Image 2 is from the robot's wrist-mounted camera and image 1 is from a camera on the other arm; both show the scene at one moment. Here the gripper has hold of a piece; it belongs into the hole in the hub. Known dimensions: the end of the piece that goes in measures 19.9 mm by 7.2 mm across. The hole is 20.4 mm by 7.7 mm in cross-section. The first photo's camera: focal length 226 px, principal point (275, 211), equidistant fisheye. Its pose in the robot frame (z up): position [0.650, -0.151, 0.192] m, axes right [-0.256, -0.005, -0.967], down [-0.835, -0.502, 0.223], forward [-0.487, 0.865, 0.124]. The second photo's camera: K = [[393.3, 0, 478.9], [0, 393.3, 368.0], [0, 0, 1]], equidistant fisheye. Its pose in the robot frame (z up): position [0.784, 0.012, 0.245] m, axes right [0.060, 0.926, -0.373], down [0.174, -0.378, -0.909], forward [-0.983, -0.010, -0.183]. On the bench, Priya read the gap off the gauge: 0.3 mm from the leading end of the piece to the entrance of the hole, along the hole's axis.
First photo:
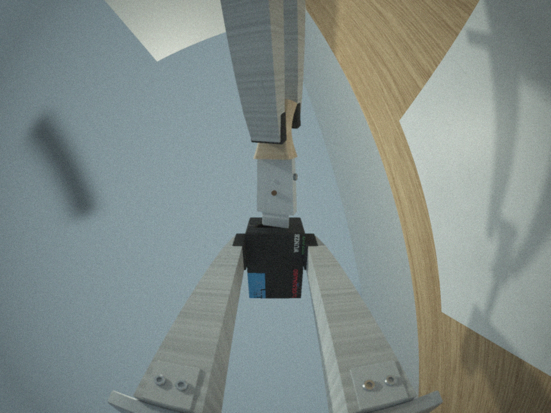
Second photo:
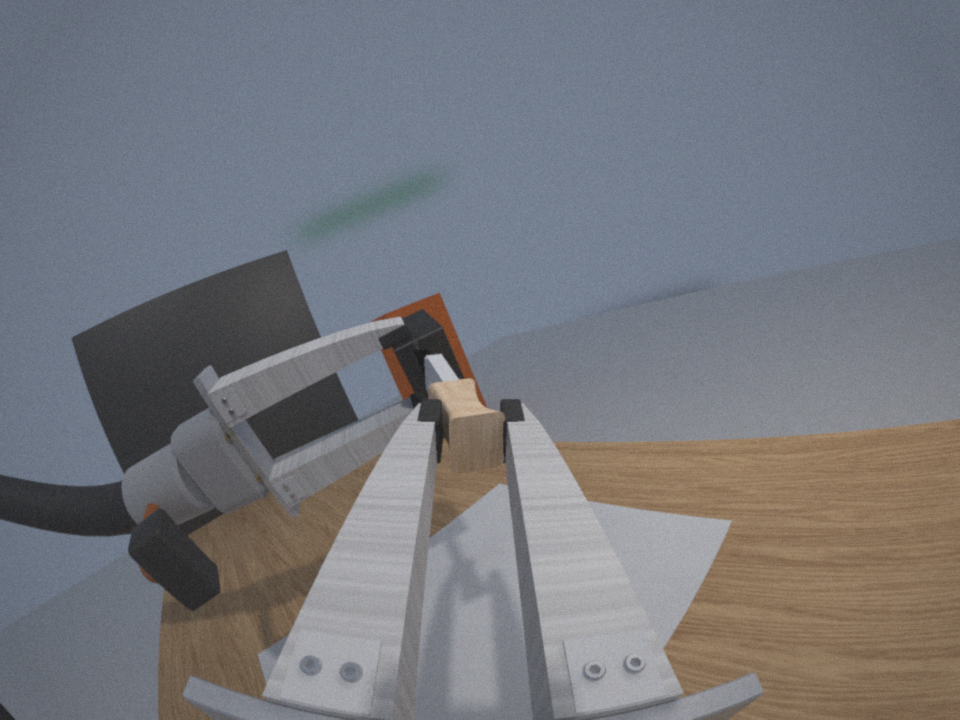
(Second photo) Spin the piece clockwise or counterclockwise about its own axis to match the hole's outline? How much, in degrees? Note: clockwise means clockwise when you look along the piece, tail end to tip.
counterclockwise, 21 deg

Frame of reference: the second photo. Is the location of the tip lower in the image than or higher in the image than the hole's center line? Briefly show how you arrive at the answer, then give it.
Tip at (431, 372), hole at (427, 364)
Gap along the axis ≈ 0.3 mm
Pushed straight in, it lands at (430, 372)
Its miss has a component of 8.5 px down in the image
Scale that way ≈ 1.66 px/mm
Offset = 8.5 / 1.66 = 5.1 mm
So: lower

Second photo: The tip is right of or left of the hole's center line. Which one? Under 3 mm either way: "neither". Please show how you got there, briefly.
Tip at (431, 372), hole at (427, 364)
Gap along the axis ≈ 0.3 mm
Pushed straight in, it lands at (430, 372)
Its miss has a component of 3.2 px right
Scale that way ≈ 1.73 px/mm
Offset = 3.2 / 1.73 = 1.8 mm
So: neither
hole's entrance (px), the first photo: (269, 225)
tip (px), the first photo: (276, 224)
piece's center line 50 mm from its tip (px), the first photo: (276, 153)
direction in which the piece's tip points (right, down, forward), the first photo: [0.01, 0.94, 0.33]
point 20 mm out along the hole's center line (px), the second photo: (435, 376)
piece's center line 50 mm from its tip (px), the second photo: (453, 407)
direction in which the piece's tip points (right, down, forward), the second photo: [-0.32, -0.31, 0.90]
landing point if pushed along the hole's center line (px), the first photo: (276, 225)

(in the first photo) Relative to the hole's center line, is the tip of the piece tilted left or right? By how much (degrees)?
right, 1 deg

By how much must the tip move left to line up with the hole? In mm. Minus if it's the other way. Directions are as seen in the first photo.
5.4

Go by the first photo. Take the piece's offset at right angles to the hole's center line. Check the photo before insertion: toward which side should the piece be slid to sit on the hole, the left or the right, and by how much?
The left, 5.4 mm
